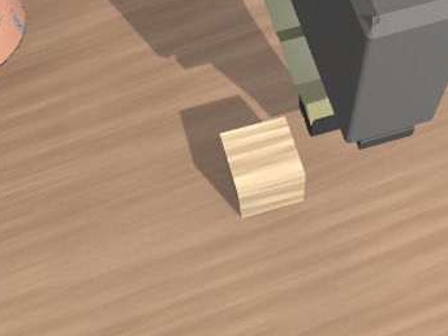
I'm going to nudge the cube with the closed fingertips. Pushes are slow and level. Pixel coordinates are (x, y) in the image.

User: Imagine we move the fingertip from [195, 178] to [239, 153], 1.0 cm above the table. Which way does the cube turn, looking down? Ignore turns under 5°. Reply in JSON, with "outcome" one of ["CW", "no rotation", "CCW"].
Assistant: {"outcome": "CW"}
